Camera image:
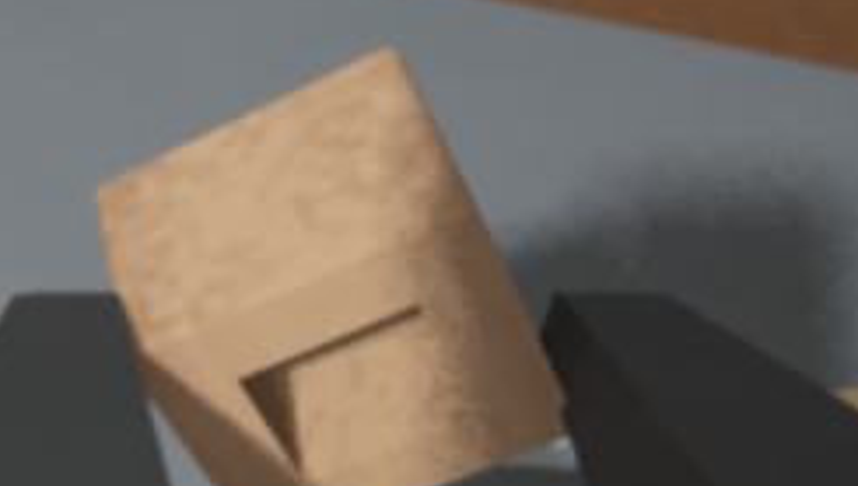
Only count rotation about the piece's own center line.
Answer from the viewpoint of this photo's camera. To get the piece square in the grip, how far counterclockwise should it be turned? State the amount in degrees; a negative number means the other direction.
-31.8
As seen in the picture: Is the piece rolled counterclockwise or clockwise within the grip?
Counterclockwise
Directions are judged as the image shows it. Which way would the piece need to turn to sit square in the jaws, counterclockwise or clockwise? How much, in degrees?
Clockwise, 31.8°
